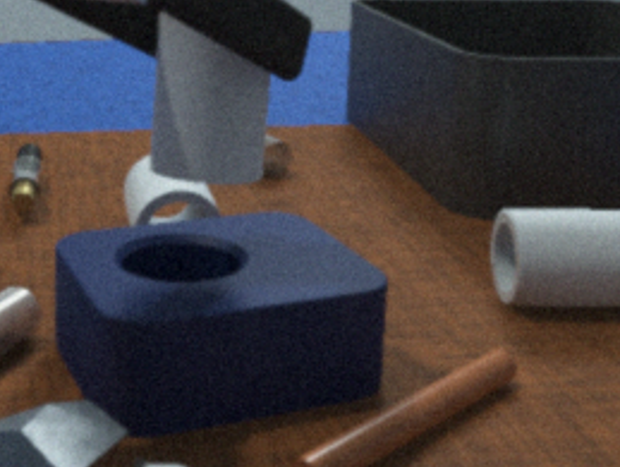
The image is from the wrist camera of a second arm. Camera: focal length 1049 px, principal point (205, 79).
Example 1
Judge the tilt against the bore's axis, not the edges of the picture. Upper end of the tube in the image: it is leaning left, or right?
right

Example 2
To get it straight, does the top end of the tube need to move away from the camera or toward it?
Toward

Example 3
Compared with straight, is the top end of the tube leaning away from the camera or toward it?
Away

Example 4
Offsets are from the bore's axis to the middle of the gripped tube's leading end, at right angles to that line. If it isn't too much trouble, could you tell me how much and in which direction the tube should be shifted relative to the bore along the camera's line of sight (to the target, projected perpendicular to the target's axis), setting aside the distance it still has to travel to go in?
3.4 mm away from the camera

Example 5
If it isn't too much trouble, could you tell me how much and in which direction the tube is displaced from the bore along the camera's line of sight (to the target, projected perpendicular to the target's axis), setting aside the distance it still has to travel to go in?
3.4 mm toward the camera

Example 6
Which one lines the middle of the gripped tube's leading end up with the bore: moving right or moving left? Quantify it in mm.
Left, 5.9 mm

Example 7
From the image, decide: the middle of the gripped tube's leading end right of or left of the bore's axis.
Right

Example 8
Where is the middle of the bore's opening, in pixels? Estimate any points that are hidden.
(181, 256)

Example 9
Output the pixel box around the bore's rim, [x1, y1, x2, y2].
[121, 235, 241, 279]

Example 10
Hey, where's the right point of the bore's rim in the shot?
(241, 257)

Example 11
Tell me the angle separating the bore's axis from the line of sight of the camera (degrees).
69.0°

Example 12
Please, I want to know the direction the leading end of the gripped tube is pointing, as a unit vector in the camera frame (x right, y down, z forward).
[-0.07, 0.99, 0.11]

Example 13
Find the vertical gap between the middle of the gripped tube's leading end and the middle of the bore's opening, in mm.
23.9 mm

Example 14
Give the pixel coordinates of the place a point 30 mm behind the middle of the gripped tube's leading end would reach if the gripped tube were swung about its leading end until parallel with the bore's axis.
(208, 54)

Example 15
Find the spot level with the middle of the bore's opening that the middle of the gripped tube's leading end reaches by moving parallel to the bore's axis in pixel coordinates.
(203, 261)

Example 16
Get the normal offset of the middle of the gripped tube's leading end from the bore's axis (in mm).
6.8 mm
